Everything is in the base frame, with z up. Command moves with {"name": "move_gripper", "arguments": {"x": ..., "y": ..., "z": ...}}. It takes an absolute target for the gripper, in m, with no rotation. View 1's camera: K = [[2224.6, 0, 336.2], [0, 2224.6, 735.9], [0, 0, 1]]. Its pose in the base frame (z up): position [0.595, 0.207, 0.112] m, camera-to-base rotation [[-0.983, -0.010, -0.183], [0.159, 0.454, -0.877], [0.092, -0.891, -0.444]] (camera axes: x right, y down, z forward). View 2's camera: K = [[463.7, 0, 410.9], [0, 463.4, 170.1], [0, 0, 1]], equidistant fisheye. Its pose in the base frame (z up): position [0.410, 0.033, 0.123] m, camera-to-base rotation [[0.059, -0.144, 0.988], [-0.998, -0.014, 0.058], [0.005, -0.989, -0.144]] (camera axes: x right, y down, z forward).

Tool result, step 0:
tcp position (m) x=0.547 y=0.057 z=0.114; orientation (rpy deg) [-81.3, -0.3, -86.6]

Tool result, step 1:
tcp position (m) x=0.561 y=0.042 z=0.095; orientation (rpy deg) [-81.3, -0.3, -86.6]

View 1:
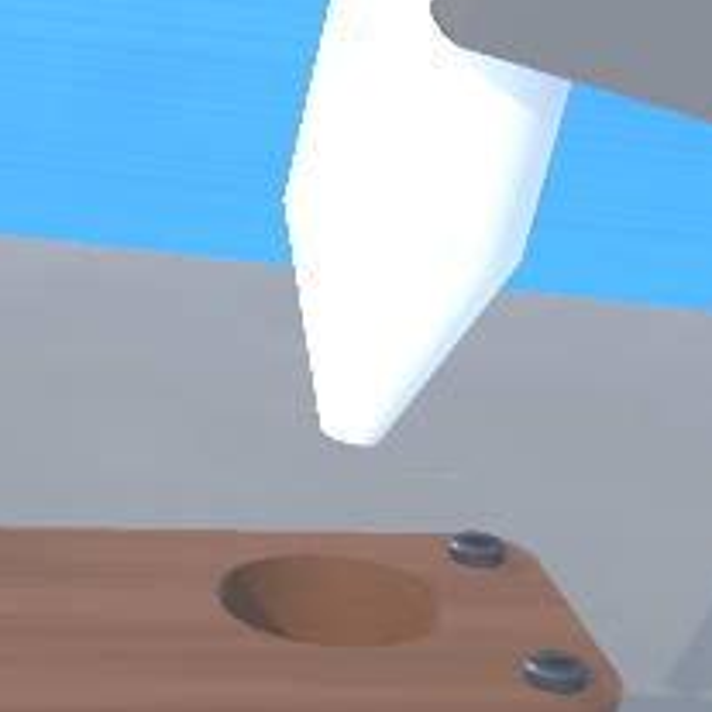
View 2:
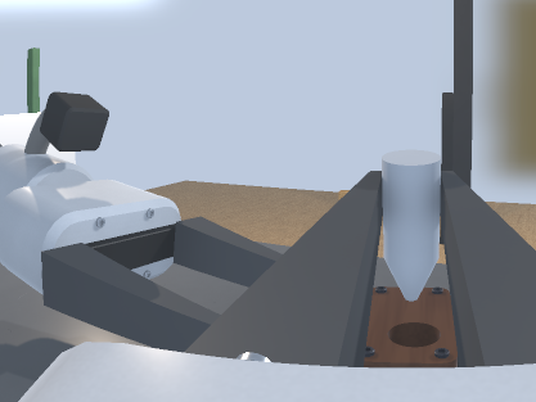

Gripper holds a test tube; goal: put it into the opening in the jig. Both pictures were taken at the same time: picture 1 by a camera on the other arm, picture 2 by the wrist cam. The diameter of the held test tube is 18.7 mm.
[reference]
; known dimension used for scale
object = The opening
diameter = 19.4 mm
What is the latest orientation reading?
[-81.3, -0.3, -86.6]
